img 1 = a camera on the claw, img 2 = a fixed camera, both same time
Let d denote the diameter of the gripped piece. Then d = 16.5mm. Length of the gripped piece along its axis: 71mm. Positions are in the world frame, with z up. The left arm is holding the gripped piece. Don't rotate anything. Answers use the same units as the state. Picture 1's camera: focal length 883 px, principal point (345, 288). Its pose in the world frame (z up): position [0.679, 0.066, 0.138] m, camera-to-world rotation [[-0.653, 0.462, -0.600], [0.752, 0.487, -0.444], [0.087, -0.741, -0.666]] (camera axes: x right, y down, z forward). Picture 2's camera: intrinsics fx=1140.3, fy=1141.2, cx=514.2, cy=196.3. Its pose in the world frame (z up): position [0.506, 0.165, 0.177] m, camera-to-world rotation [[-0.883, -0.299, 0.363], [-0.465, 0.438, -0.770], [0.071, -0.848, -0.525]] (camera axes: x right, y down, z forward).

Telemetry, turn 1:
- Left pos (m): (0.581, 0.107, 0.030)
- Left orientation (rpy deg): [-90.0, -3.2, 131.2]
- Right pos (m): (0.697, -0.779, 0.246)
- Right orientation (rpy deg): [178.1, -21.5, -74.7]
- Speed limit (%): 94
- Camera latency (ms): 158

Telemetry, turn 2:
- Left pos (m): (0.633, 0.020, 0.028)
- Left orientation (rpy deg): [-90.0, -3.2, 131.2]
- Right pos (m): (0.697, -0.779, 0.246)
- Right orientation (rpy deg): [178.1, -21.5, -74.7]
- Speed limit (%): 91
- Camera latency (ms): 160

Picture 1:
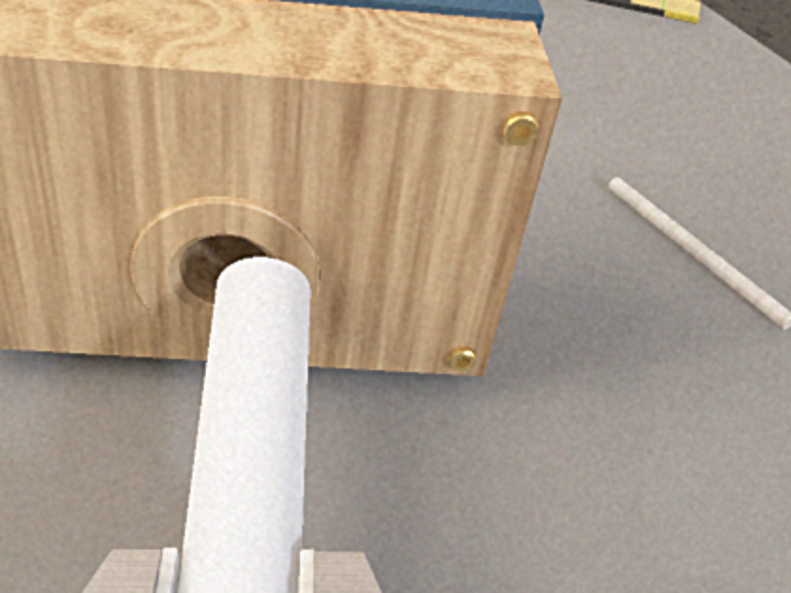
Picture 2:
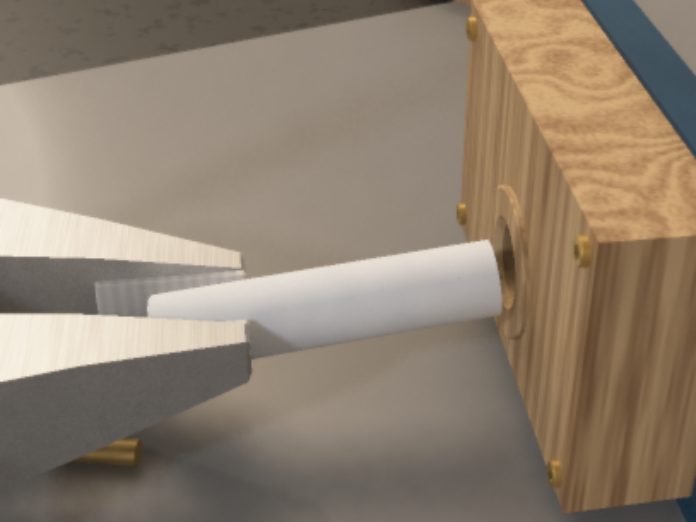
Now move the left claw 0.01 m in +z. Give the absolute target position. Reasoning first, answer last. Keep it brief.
Now at (0.633, 0.020, 0.028)
Move by (0.000, 0.000, 0.010)
x: 0.633 + 0.000 = 0.633
y: 0.020 + 0.000 = 0.020
z: 0.028 + 0.010 = 0.038
Answer: (0.633, 0.020, 0.038)
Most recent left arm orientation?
[-90.0, -3.2, 131.2]
